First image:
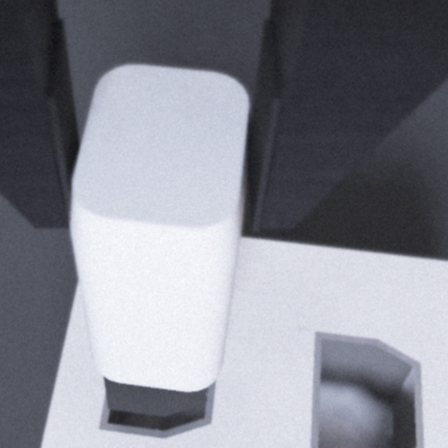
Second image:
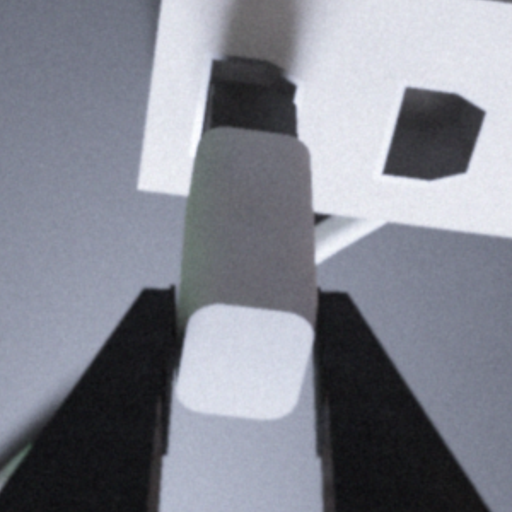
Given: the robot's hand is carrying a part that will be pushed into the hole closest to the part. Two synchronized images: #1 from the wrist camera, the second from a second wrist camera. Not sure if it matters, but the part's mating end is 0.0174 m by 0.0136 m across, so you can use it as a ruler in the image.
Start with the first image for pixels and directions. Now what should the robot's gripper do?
It's lined up and straight, so guide it straight in.
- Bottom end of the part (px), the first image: (163, 359)
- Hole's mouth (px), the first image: (163, 372)
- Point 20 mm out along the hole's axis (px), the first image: (163, 312)
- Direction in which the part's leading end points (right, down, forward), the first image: [0.00, 0.58, 0.81]
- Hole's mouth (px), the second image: (247, 111)
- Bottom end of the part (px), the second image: (248, 129)
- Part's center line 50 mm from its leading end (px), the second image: (243, 354)
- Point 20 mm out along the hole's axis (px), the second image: (246, 187)
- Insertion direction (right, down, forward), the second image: [0.00, -0.63, 0.78]
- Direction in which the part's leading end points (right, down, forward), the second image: [0.00, -0.63, 0.78]
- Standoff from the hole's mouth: 4.9 mm
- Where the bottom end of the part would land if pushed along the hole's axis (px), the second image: (248, 111)
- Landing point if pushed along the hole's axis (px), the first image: (163, 372)
